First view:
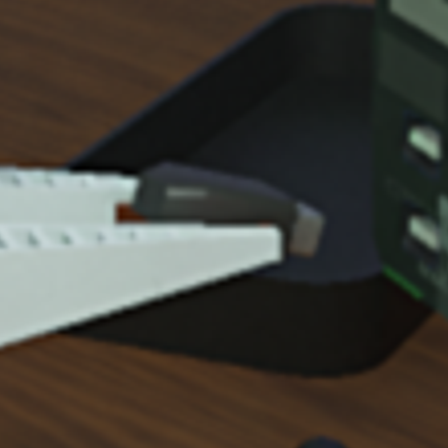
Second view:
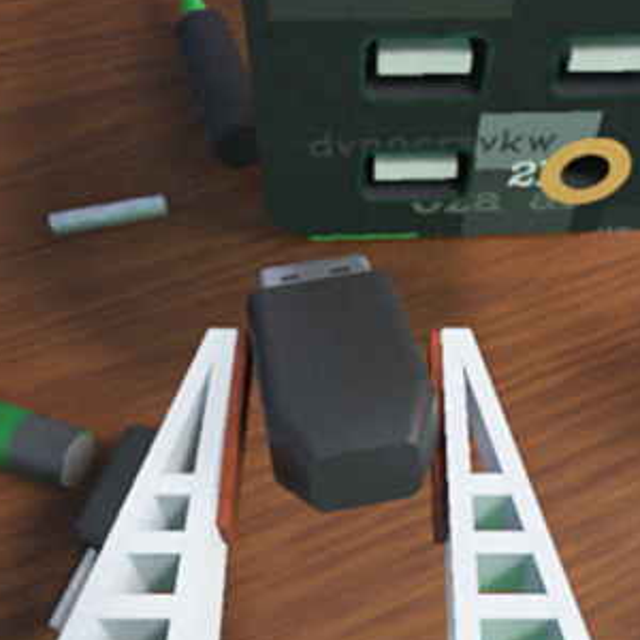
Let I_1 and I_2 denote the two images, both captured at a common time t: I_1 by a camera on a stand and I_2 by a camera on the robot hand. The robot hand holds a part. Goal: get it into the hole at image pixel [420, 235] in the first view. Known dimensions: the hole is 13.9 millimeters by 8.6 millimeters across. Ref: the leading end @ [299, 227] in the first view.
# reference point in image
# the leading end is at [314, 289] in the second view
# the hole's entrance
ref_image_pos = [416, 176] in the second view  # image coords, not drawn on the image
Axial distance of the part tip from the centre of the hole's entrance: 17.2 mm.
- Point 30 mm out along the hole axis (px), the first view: [263, 255]
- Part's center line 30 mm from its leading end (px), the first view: [162, 200]
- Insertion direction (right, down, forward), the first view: [0.98, -0.10, 0.18]
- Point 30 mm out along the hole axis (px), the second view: [439, 369]
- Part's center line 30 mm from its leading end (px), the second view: [360, 456]
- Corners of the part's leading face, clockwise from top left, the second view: [255, 269], [366, 252], [370, 307], [264, 325]
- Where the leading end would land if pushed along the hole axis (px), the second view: [311, 184]
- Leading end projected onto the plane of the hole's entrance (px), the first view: [387, 215]

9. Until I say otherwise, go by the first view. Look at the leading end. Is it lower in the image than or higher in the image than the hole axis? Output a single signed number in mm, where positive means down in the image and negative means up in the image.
-4.2

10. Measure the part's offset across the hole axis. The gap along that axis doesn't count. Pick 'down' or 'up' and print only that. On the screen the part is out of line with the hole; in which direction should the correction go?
down

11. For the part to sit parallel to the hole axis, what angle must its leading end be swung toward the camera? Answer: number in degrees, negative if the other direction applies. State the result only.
15

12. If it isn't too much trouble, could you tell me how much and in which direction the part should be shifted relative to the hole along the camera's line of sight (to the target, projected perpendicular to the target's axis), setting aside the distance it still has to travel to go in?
13.1 mm toward the camera

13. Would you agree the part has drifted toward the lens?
No

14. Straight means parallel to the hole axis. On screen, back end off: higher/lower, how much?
Higher, 15°

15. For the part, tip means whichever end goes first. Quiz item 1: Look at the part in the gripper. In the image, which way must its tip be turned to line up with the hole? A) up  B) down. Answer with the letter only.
A

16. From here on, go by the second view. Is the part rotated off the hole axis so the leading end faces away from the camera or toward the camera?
Away

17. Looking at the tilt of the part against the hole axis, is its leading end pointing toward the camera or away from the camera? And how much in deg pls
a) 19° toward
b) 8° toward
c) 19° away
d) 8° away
c

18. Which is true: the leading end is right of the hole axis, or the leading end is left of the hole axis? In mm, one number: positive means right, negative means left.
-13.7

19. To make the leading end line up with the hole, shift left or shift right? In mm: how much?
Right, 13.7 mm
